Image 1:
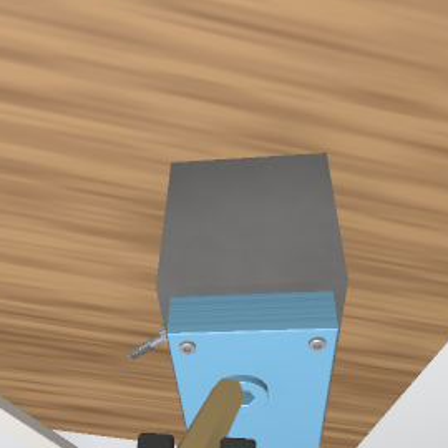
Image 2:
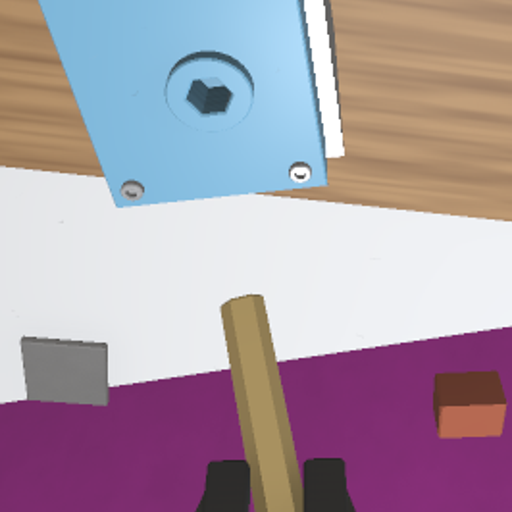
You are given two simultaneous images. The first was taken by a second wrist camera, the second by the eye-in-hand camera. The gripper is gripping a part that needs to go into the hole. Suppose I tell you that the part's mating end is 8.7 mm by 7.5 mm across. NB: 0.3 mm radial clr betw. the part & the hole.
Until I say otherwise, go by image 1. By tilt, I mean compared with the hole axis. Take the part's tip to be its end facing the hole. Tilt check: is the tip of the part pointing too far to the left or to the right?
right
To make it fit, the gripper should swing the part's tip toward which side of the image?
Left
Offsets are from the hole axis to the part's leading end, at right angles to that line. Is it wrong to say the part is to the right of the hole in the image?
Yes
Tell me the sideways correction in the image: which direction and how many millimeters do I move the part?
Right, 3 mm
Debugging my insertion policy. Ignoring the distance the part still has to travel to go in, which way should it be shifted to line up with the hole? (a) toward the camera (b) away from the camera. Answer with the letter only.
b
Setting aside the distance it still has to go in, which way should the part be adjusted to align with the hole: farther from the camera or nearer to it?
Farther
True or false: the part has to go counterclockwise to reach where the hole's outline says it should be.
True.
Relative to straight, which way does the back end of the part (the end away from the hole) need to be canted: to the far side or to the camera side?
Far side
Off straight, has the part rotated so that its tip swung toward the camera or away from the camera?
Away from the camera
